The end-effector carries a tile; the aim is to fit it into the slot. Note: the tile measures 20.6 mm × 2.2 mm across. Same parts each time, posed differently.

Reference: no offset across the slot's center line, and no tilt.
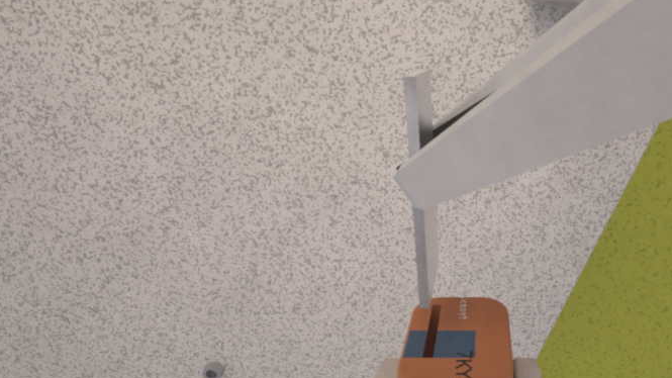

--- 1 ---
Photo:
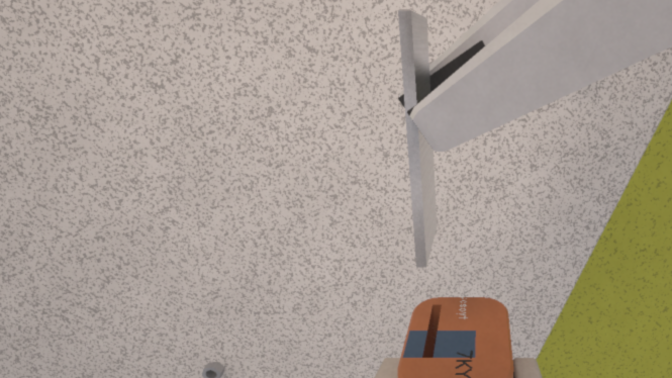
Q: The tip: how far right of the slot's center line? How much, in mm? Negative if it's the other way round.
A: 0
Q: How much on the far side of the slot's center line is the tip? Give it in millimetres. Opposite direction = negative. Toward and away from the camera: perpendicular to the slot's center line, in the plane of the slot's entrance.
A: 0
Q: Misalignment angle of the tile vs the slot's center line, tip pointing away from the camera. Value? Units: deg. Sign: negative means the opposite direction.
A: 0

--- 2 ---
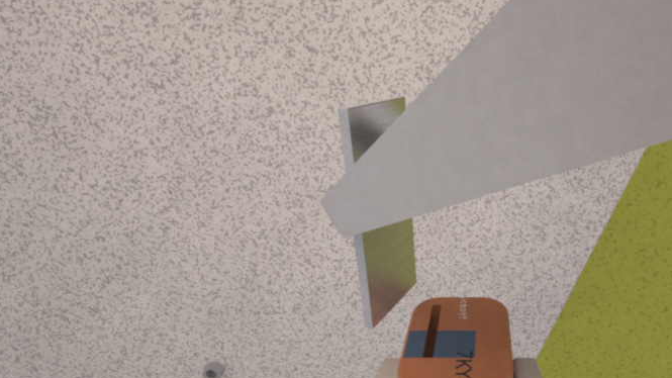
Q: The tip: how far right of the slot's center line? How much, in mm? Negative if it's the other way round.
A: -9
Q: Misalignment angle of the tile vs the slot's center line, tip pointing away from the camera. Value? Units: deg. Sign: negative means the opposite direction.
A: 0

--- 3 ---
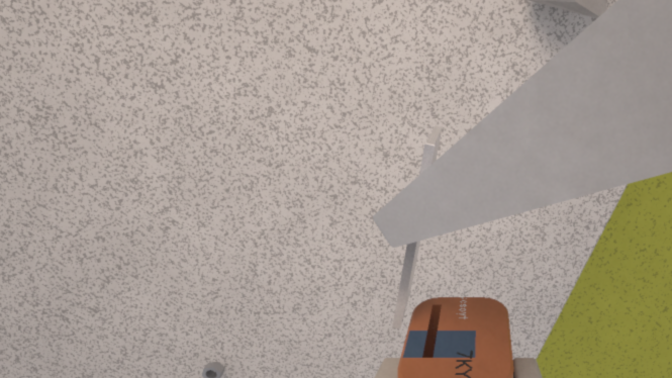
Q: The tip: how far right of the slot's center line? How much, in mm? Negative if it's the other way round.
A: -7
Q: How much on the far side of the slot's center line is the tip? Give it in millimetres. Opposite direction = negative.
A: +11

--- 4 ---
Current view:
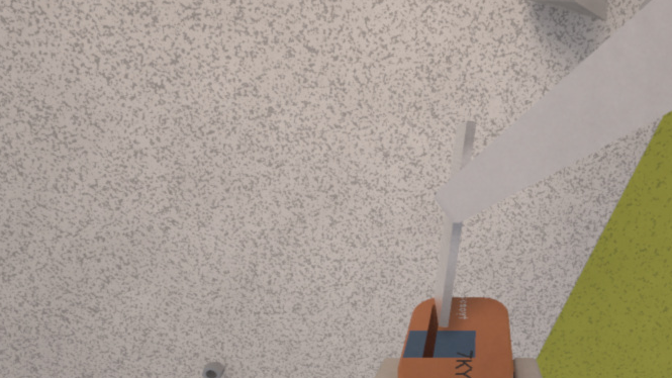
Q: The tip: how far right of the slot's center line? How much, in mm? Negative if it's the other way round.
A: +2
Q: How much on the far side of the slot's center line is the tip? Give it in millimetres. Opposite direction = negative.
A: +4
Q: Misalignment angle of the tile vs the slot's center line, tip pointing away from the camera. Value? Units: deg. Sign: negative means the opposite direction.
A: -13

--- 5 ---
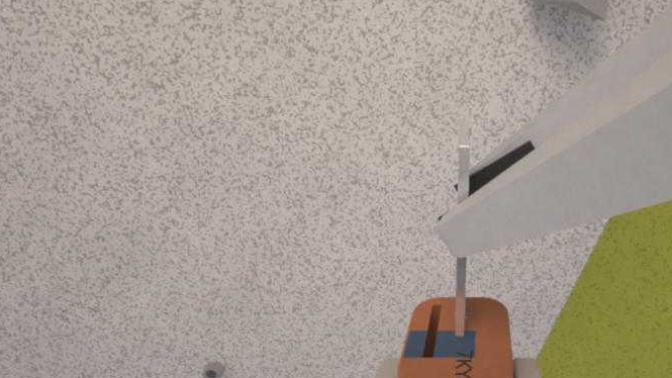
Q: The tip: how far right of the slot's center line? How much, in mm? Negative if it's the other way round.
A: +7
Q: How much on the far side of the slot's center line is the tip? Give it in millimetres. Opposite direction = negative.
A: +6
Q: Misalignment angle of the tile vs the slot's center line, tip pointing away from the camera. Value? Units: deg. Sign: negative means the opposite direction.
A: +4

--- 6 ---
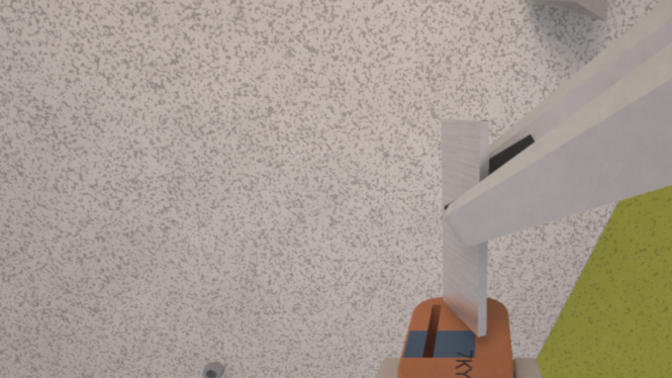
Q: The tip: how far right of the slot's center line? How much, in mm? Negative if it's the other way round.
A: +8
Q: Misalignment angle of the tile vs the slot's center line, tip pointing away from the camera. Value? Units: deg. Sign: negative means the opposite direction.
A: -8

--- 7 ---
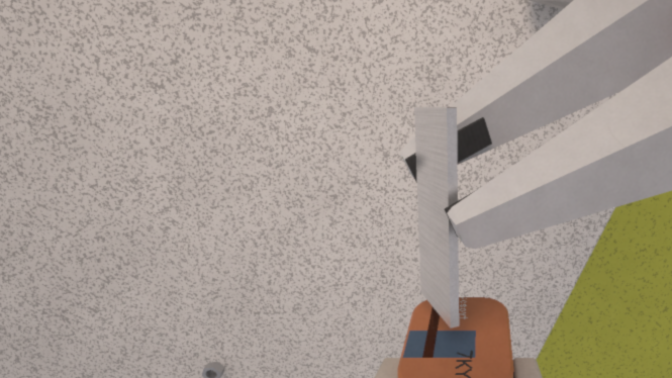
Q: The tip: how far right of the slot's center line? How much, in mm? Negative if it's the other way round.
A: +2
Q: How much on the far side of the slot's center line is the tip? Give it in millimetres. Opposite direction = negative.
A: 0
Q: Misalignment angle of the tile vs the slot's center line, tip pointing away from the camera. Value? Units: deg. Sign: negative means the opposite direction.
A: -8
